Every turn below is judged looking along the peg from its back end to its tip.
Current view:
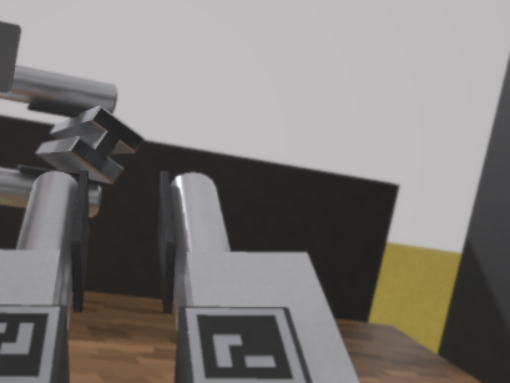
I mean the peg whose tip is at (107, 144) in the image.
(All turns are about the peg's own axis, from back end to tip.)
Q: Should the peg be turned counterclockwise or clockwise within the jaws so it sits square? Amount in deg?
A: clockwise, 26°
